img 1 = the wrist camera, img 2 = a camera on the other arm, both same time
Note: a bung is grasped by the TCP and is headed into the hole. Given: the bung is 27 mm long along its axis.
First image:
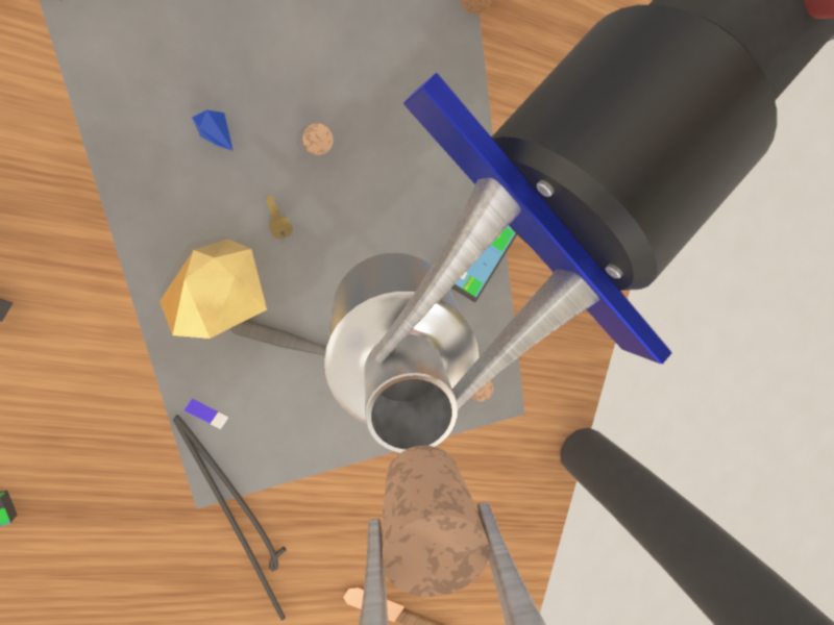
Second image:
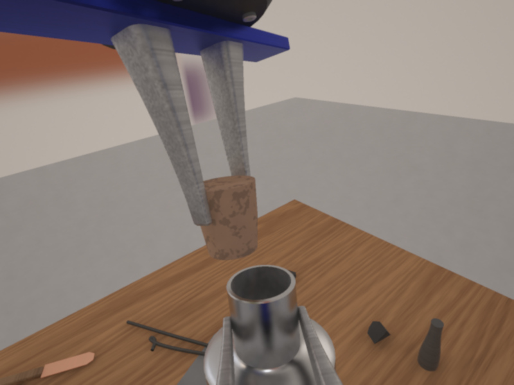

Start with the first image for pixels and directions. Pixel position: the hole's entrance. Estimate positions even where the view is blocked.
[412, 415]

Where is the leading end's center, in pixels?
[422, 475]

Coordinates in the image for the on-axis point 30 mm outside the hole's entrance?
[425, 488]

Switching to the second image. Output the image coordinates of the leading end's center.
[233, 248]

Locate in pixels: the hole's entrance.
[260, 281]

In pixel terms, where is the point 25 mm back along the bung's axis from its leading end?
[224, 187]

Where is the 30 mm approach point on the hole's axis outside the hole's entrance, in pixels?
[252, 207]

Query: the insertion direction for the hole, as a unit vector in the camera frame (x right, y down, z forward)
[0.11, 0.96, 0.25]

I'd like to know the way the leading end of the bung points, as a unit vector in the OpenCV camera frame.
[0.12, 0.96, 0.24]

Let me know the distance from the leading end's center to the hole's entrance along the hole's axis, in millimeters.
12.1 mm

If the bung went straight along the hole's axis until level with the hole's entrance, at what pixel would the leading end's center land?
[236, 276]

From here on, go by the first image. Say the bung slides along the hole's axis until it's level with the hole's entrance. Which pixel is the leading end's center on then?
[417, 447]

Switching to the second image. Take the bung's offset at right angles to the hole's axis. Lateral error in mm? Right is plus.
-9.0 mm

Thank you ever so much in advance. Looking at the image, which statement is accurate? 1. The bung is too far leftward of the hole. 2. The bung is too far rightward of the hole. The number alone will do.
1

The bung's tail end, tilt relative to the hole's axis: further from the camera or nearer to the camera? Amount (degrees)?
Further, 1°

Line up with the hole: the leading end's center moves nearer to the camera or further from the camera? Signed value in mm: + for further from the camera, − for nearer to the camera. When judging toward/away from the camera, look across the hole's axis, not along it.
-6.5

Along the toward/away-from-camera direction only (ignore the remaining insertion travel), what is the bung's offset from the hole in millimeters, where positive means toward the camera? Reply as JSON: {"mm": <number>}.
{"mm": -6.5}

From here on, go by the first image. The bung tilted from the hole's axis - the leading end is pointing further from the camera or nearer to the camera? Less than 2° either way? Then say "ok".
ok

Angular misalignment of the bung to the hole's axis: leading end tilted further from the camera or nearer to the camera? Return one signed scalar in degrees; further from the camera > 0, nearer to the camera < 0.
-1
